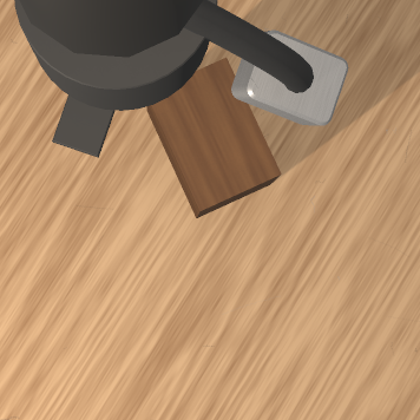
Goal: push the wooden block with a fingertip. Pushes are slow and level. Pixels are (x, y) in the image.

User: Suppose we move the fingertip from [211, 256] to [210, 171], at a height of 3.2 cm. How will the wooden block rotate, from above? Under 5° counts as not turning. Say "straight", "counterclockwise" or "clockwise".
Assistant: straight
